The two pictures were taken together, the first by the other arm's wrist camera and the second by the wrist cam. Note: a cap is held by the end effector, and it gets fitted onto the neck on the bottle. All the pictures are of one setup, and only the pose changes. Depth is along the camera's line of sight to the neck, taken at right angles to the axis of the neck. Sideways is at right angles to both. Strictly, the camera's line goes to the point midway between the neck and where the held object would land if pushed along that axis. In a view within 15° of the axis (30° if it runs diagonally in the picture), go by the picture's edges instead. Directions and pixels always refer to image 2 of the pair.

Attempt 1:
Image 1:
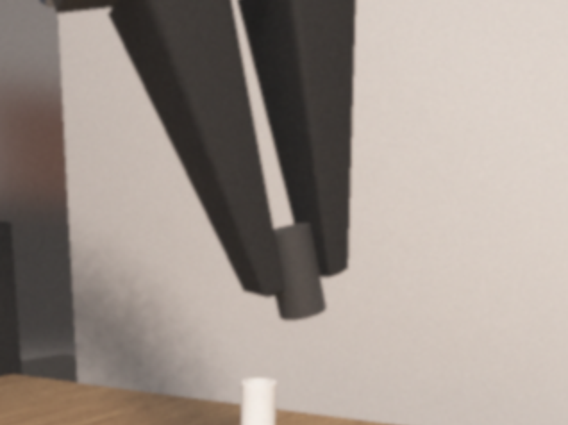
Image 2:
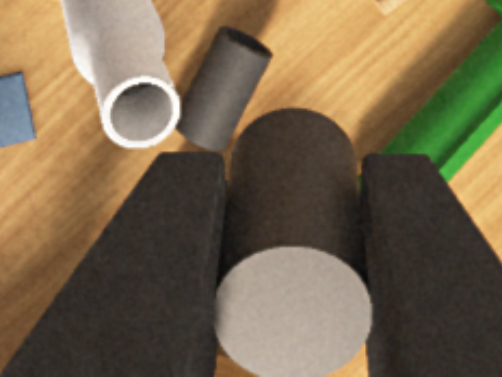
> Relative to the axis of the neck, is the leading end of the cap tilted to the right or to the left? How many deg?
17 degrees right
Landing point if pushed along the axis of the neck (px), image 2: [250, 90]

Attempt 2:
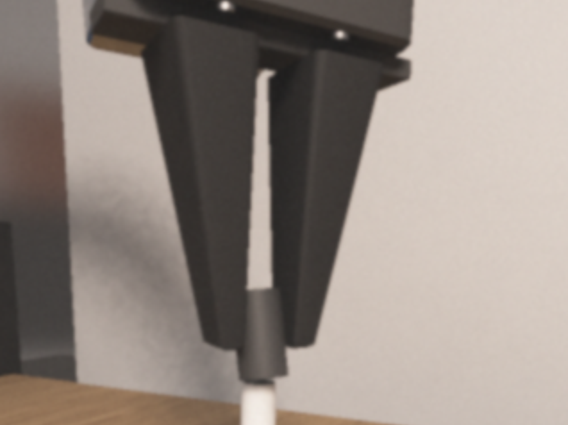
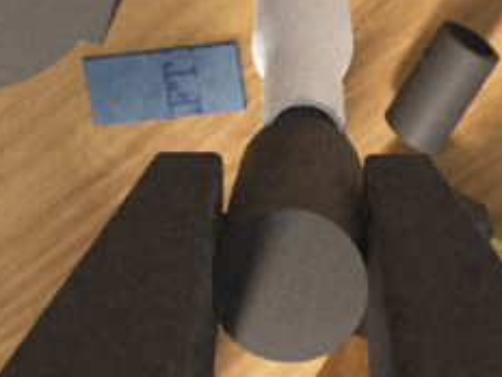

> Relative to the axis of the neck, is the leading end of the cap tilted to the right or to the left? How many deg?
3 degrees right

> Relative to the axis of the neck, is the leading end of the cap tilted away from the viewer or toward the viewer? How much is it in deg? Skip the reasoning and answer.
11 degrees away

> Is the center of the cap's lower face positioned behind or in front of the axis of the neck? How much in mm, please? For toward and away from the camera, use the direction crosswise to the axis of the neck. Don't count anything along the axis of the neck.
4.6 mm behind
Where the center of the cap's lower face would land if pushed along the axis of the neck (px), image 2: [300, 168]

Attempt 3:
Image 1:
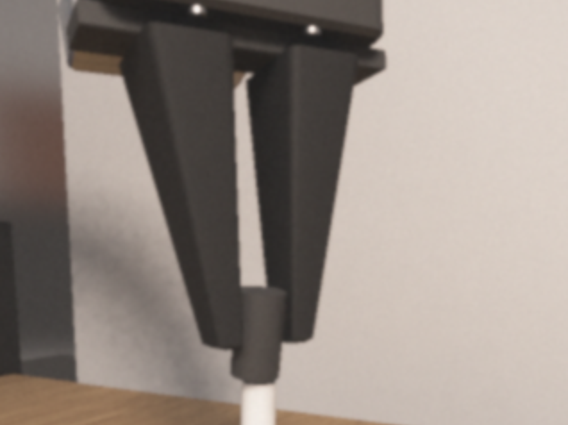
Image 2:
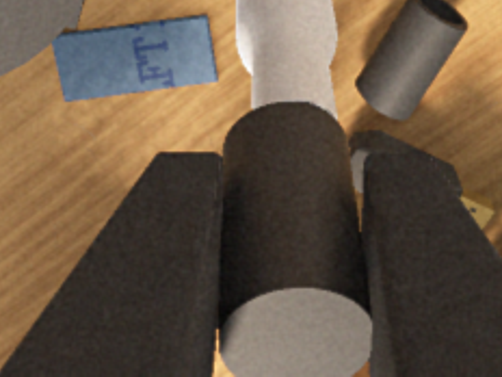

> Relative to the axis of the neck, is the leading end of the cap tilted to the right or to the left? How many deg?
1 degree right

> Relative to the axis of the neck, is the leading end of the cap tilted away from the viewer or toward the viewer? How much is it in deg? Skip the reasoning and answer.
8 degrees toward

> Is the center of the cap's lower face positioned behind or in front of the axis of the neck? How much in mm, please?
0.0 mm
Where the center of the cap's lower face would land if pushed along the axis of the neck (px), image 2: [284, 139]

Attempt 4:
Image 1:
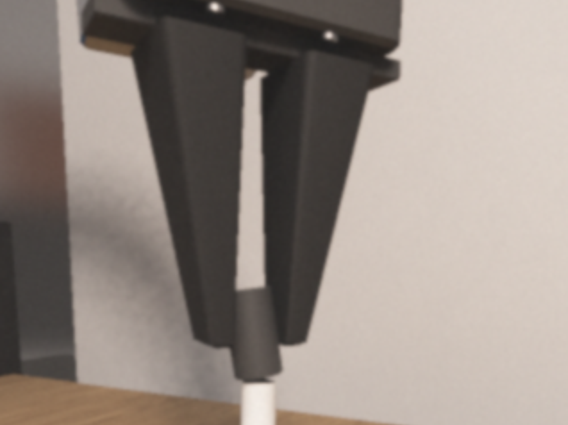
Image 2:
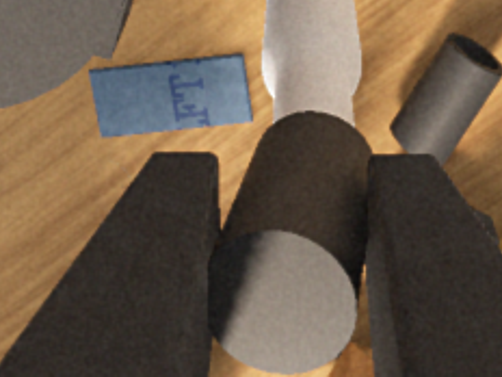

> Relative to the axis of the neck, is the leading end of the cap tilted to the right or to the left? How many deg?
9 degrees right

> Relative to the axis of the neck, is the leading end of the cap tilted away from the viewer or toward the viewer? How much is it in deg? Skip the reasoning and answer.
4 degrees away

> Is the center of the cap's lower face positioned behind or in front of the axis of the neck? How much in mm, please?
0.0 mm
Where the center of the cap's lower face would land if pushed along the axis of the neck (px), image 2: [314, 158]
